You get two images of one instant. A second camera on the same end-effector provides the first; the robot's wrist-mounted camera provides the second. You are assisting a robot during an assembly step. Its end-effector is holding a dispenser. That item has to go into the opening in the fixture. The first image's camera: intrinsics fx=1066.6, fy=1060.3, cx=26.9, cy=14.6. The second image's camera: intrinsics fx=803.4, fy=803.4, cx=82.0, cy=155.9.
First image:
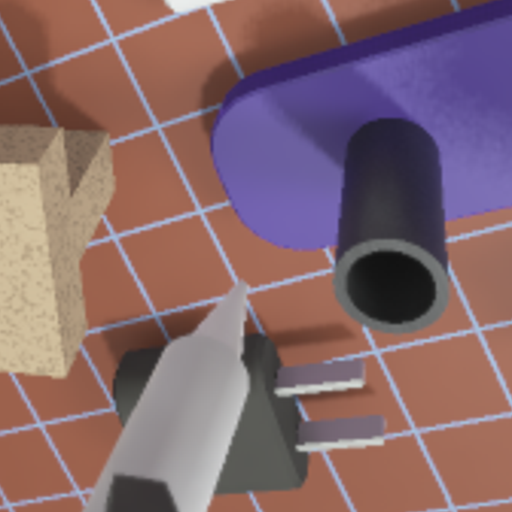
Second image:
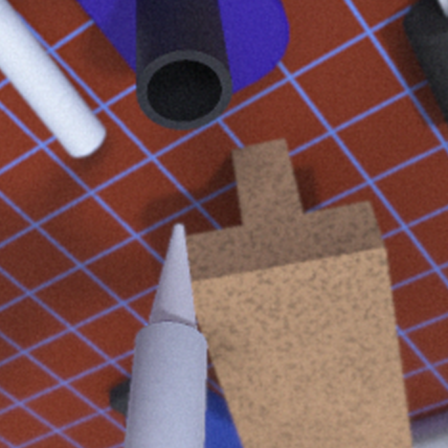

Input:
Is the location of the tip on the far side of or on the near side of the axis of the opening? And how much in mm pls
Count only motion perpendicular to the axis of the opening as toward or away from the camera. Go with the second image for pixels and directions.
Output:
far side, 18.6 mm

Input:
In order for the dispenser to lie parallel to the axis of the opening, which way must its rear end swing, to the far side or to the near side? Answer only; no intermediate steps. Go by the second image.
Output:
near side

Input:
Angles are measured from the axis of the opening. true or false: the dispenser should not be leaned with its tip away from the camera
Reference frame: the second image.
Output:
false

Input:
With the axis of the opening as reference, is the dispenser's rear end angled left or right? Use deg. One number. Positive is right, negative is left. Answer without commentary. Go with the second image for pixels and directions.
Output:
-6
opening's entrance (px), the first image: (390, 287)
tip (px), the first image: (242, 285)
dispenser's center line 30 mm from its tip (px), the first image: (184, 420)
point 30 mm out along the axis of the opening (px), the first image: (387, 444)
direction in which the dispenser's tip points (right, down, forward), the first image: [0.38, -0.24, 0.90]
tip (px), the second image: (179, 227)
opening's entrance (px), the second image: (184, 91)
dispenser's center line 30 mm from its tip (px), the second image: (167, 398)
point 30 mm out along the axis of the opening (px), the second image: (195, 226)
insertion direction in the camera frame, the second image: [0.05, -0.62, 0.78]
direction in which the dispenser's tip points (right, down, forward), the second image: [0.14, -0.69, 0.71]
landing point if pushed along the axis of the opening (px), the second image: (176, 184)
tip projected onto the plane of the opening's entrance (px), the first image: (252, 242)
